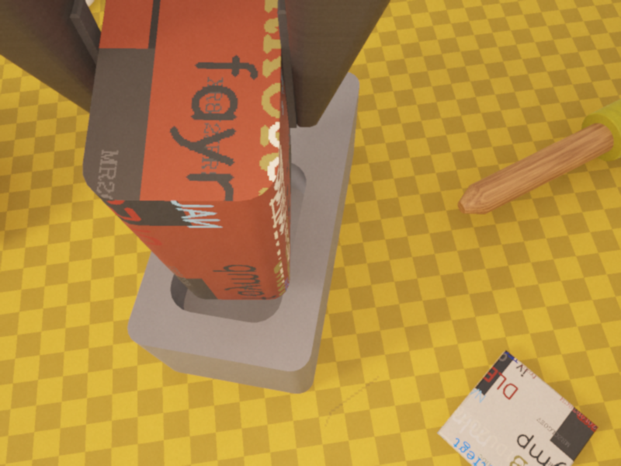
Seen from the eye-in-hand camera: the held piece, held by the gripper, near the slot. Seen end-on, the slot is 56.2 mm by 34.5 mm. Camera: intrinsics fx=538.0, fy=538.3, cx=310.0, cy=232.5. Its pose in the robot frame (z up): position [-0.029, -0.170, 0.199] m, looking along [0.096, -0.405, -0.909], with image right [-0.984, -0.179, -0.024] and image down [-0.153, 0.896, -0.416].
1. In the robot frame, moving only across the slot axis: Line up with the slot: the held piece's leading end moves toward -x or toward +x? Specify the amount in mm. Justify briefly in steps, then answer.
Move to the right ≈ -1.7 mm, along [-0.87, -0.49, 0.00]
Move away from the viewer ≈ -0.6 mm, along [0.49, -0.87, 0.00]
x: -1.7 × -0.87 + -0.6 × 0.49 = 1.2 mm
Final answer: 1.2 mm +x
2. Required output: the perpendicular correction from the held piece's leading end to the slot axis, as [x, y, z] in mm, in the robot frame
[1.2, 1.4, 0.0]
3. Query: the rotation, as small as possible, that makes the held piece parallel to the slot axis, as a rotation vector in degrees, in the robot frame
[6, 3, 0]
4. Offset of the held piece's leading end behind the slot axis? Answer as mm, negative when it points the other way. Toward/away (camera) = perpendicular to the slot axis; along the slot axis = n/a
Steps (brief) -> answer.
Tip at (241, 215), slot at (241, 232)
Gap along the axis ≈ 9.6 mm
Pushed straight in, it lands at (245, 228)
Its miss has a component of 1.7 px away from the viewer
Scale that way ≈ 2.83 px/mm
Offset = 1.7 / 2.83 = 0.6 mm
Final answer: 0.6
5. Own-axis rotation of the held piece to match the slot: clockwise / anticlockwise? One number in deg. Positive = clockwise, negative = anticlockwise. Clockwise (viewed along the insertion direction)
10
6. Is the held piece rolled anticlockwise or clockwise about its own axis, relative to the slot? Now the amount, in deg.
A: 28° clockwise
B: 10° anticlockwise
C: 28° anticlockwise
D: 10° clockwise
B
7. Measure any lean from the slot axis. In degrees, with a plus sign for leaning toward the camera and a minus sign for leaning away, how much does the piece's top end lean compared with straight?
+7°
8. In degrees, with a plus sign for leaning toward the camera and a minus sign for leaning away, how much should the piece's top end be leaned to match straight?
-7°
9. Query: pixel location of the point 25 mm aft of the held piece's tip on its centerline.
(231, 182)
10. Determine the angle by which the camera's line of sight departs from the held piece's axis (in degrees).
21
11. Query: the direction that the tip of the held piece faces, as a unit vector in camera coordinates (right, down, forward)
[-0.02, 0.30, 0.95]
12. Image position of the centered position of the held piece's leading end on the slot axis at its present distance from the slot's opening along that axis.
(236, 218)
